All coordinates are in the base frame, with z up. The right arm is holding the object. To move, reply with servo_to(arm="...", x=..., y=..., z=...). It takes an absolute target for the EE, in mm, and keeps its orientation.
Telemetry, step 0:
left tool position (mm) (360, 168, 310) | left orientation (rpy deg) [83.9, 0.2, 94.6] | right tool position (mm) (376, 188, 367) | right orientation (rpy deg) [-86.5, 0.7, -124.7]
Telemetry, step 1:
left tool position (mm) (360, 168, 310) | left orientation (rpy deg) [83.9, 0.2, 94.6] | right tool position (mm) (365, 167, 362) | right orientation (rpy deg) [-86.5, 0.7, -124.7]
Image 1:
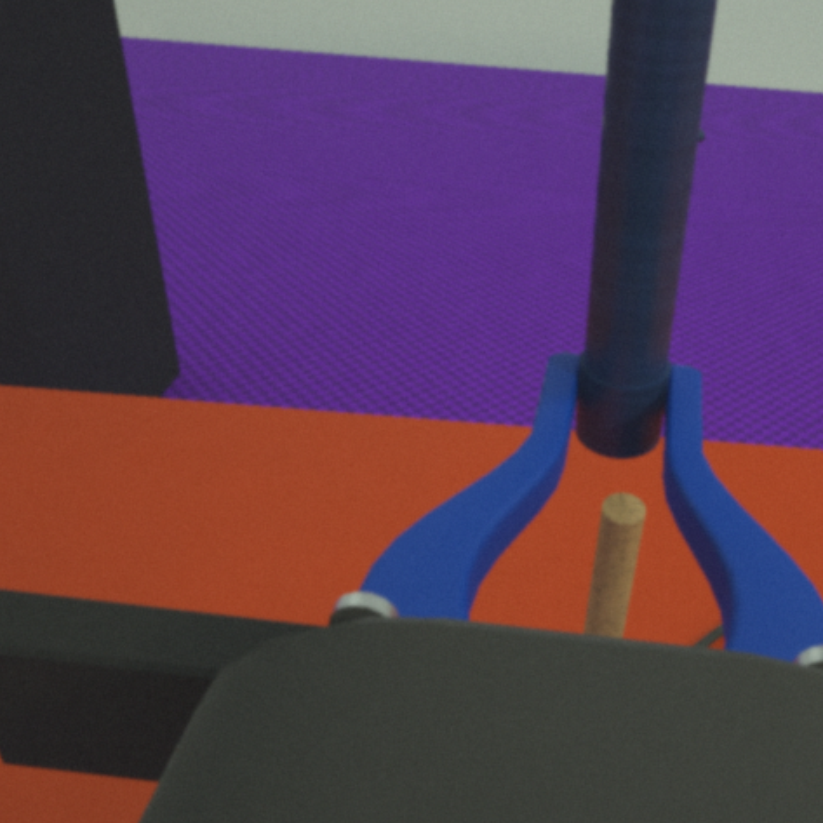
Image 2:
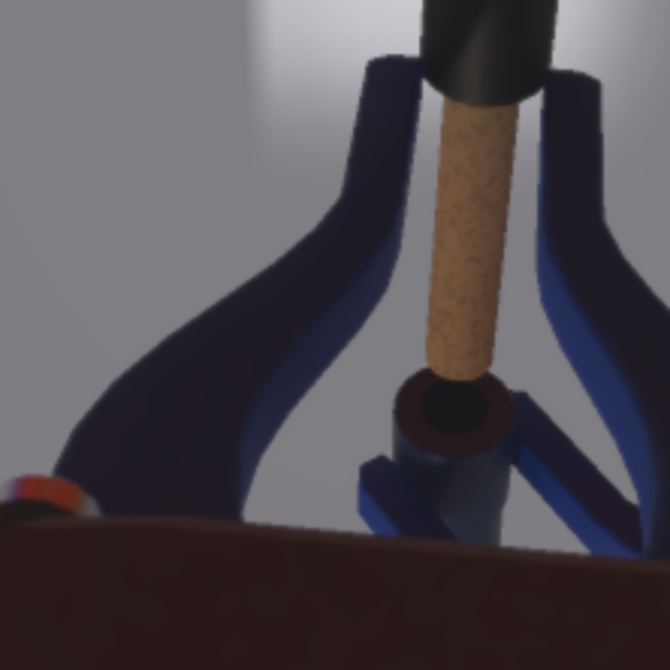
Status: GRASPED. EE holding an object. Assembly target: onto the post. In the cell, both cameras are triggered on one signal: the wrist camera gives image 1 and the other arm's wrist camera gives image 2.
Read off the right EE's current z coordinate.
362
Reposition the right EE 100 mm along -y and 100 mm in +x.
servo_to(arm="right", x=465, y=67, z=362)
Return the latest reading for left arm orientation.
[83.9, 0.2, 94.6]
